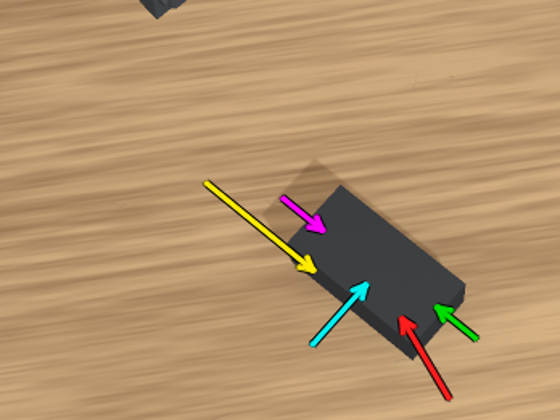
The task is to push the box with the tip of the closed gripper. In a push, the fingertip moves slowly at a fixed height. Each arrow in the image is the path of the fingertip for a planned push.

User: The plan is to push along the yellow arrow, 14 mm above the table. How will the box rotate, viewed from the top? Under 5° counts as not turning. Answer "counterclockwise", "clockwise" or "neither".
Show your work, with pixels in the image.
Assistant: The push goes from (206, 183) to (313, 270).
In the image, it goes mostly right.
The center of mass is at (376, 272).
The push's line passes below the center of mass.
Pushing right, below the center of mass, turns it counterclockwise.
Answer: counterclockwise
